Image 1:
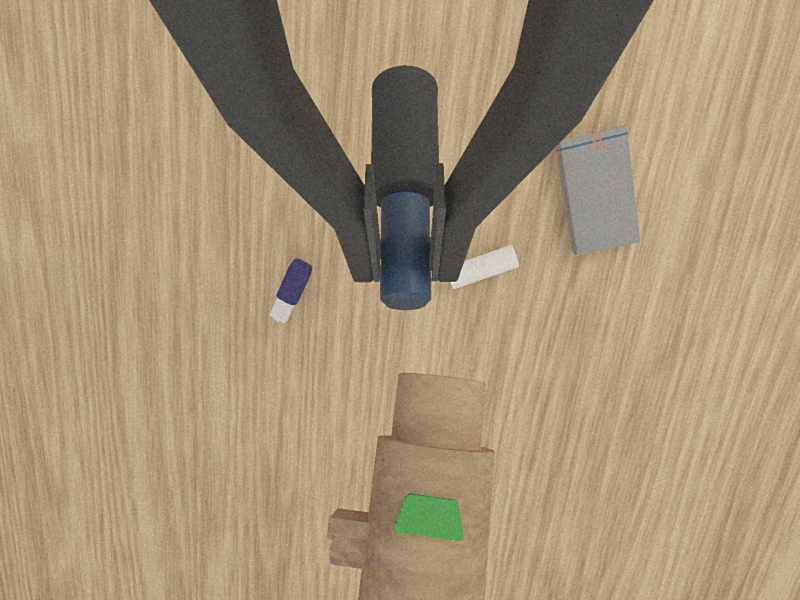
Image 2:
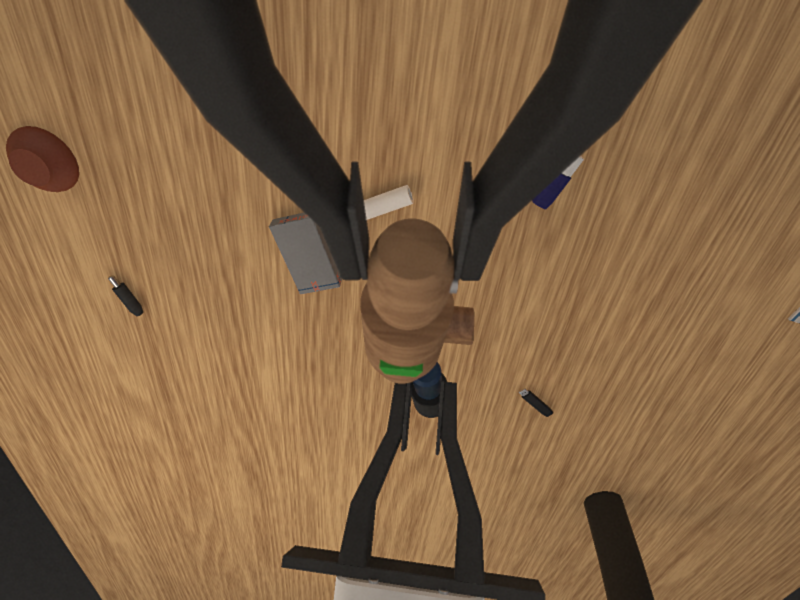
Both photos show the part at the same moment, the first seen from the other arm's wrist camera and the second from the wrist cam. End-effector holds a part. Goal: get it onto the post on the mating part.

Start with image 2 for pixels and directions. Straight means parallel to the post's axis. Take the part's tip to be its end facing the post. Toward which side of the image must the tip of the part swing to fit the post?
Right
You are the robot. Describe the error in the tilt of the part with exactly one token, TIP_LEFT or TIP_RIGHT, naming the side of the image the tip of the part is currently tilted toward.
TIP_LEFT
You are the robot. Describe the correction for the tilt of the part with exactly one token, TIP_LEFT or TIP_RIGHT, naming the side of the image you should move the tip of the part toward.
TIP_RIGHT
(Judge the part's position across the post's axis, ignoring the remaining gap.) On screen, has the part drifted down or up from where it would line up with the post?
Up
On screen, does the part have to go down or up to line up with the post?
Down
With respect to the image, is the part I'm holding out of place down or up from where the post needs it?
up
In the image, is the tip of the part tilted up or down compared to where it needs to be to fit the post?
down
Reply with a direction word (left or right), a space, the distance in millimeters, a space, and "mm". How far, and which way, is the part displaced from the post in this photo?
left 11 mm
